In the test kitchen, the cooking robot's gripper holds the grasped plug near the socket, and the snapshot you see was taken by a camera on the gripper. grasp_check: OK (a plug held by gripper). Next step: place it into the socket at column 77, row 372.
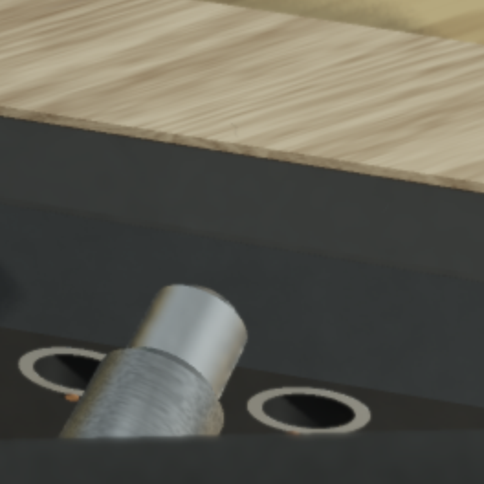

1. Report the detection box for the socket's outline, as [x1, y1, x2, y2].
[32, 353, 122, 390]

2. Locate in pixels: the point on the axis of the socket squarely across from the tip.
x=76, y=383

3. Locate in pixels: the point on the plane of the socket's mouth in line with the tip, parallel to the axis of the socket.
x=206, y=296

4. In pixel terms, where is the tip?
x=205, y=309

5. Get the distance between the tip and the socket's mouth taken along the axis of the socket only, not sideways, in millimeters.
2

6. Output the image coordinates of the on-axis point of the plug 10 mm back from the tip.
x=173, y=369

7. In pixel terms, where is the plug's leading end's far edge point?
x=200, y=328

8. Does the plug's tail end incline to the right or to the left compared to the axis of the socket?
left

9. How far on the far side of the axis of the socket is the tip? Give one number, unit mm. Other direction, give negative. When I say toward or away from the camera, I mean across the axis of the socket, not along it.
-31

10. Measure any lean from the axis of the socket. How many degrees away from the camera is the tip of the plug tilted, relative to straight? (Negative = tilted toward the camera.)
9°

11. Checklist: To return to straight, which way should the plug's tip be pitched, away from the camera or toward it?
The tip should be pitched 9° toward the camera.

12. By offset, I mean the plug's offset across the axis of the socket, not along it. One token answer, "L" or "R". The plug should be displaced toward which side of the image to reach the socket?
L

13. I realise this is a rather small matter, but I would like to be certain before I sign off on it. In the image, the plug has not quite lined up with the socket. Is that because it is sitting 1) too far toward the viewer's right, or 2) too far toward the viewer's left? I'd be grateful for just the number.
1

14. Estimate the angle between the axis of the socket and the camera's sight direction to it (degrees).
68
